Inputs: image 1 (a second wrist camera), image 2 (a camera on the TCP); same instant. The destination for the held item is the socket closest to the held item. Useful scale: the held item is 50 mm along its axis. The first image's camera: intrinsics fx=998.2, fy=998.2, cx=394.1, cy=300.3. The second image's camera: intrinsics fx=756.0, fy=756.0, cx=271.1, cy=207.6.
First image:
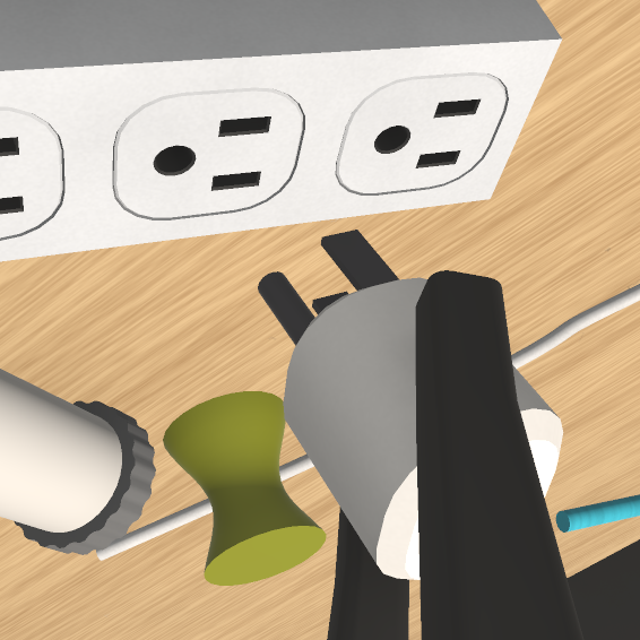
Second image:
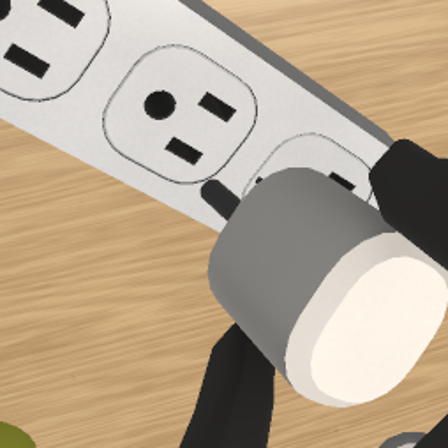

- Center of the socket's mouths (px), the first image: [210, 157]
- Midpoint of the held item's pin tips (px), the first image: [304, 274]
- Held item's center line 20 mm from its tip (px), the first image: [366, 356]
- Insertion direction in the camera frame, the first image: [-0.35, -0.79, 0.51]
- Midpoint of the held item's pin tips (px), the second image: [231, 200]
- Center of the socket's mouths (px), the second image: [182, 118]
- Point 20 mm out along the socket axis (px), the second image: [199, 160]
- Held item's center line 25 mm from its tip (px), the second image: [295, 256]
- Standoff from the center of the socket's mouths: 24.4 mm
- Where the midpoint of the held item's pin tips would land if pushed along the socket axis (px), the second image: [207, 146]
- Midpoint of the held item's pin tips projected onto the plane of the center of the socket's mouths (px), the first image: [260, 163]
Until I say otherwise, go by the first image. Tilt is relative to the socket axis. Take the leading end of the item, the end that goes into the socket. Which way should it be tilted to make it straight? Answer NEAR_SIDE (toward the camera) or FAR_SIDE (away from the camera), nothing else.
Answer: NEAR_SIDE
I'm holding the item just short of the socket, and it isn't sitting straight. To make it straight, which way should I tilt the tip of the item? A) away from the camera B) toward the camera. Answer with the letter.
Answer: B
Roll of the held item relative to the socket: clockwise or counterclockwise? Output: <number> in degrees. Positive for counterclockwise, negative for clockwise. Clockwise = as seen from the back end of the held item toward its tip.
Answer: -1
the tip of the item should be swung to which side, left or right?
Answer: right
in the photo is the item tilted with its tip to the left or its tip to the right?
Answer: left
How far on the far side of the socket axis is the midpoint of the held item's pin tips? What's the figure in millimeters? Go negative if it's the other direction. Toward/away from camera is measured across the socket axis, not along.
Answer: 5.5
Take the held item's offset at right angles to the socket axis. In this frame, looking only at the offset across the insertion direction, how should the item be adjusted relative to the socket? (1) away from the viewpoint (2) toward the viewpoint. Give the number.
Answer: 2
